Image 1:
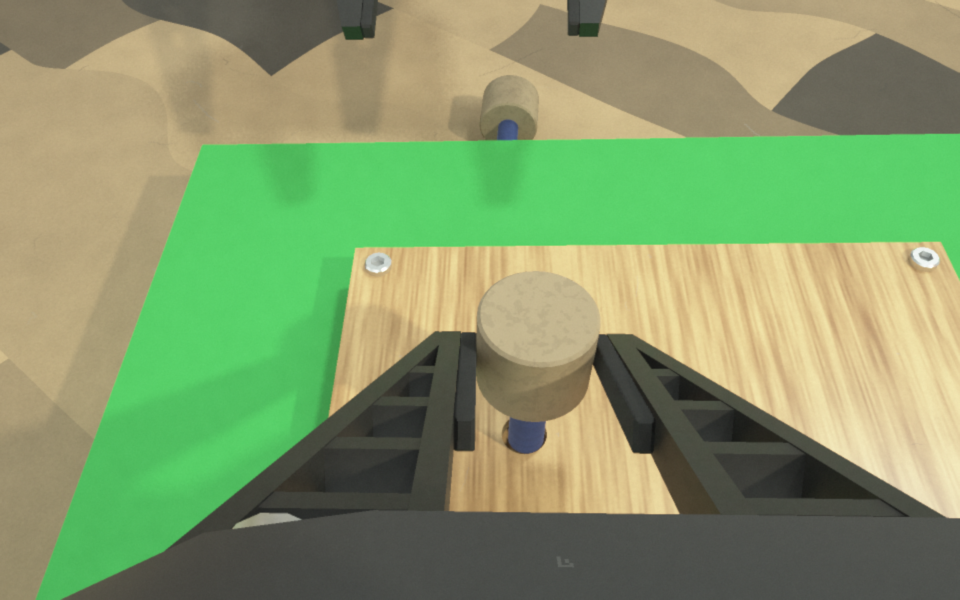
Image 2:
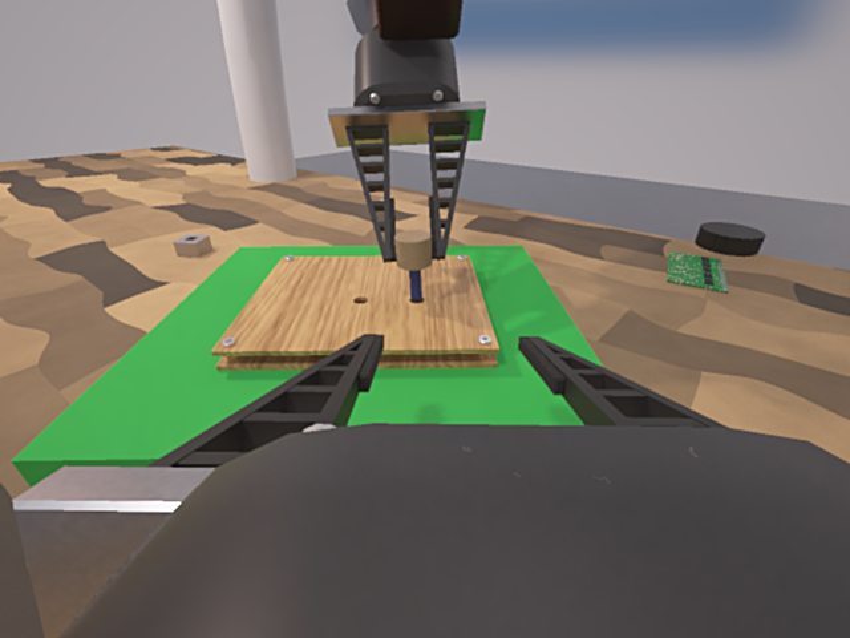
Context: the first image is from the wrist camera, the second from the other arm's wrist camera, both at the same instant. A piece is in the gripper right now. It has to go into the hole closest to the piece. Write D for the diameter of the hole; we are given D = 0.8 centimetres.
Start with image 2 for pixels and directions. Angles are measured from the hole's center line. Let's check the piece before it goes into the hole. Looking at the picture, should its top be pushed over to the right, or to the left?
Right
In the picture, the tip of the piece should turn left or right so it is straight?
left
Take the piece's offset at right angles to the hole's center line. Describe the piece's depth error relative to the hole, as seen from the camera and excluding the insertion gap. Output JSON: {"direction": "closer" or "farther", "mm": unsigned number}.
{"direction": "farther", "mm": 1.3}
